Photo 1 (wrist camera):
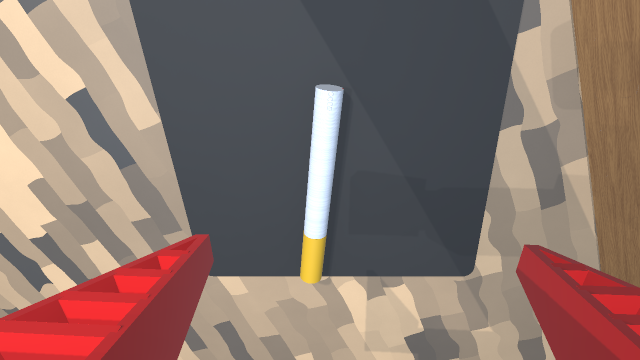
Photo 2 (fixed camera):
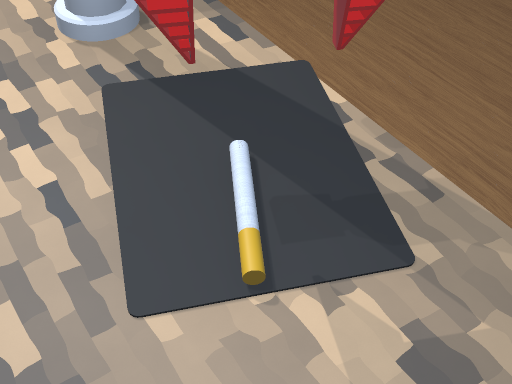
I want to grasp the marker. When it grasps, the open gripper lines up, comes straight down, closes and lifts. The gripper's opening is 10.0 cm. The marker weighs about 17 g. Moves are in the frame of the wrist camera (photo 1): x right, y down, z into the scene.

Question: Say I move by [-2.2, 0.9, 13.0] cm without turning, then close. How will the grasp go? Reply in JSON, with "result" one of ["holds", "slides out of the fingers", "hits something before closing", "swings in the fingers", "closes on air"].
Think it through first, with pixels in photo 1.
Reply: Open fingertips: [237, 224] and [380, 229]
Their height above the table: 0.6 cm
Way in: clear.
The fingers overlap it by 1.0 cm from their tips.
Width at the pads: 1.7 cm
Once gripped, the pads press on it head-on.
Weight: about 17 g
Center of mass: [318, 195], 2.8 cm horizontally from the middle of where it's gripped
The pads can hold that.
Answer: {"result": "holds"}

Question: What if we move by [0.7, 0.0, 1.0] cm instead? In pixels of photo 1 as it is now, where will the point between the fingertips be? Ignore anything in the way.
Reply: [376, 247]

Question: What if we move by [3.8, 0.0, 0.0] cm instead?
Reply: [479, 253]
